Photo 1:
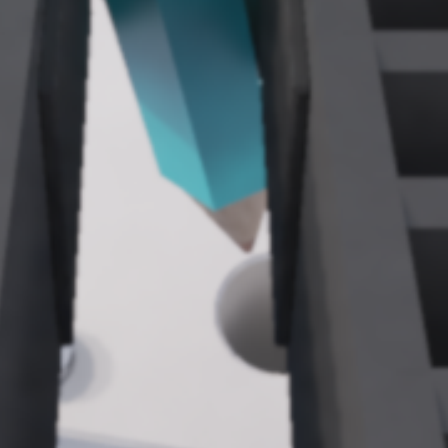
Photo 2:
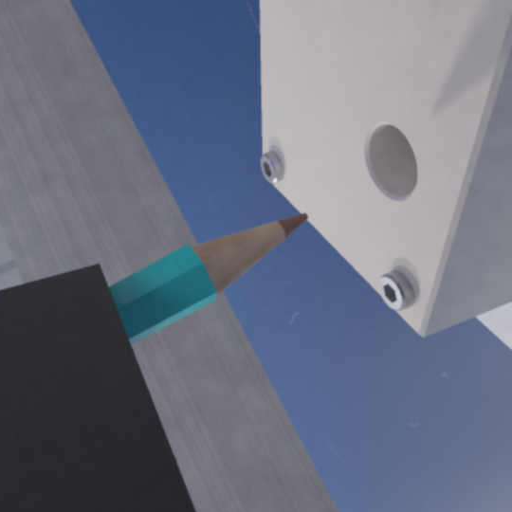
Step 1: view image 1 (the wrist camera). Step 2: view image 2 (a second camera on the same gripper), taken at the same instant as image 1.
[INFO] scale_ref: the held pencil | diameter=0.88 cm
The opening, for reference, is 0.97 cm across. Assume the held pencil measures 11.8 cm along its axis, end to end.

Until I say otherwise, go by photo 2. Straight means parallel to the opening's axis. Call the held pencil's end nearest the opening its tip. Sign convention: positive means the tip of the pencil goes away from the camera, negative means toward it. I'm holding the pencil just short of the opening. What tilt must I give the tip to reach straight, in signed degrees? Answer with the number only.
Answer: 4
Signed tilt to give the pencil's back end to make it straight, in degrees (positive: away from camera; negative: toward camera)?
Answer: -4°
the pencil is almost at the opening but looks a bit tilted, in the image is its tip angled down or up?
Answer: its tip is angled up.
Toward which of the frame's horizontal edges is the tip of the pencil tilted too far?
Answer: Toward the top edge
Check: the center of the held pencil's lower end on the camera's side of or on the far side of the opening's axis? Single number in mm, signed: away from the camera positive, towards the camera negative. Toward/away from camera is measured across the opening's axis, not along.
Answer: +1.9
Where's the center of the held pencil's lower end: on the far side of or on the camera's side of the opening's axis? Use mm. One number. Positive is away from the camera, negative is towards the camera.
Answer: +1.9
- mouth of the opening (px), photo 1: [280, 313]
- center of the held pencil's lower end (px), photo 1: [247, 248]
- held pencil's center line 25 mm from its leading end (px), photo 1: [204, 72]
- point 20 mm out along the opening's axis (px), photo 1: [294, 197]
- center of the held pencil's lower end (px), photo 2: [306, 215]
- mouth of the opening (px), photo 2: [389, 162]
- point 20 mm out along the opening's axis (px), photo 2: [244, 222]
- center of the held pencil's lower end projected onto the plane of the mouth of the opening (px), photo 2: [387, 182]
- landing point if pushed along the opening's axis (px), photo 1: [242, 310]
